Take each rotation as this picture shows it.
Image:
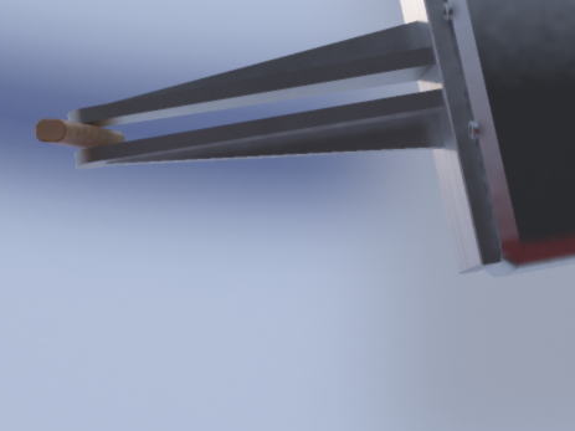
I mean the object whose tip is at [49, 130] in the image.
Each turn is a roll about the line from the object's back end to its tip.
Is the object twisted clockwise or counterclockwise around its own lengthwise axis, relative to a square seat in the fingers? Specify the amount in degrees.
15.7° clockwise
